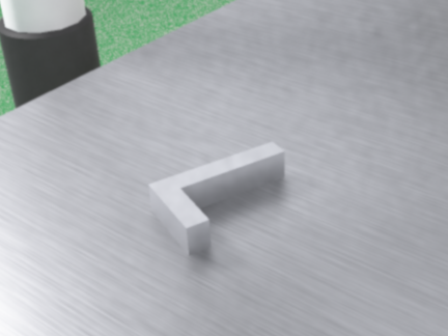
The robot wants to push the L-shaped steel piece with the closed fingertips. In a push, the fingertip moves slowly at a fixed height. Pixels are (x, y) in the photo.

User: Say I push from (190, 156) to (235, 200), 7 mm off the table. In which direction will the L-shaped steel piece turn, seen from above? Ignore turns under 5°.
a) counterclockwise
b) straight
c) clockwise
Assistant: c
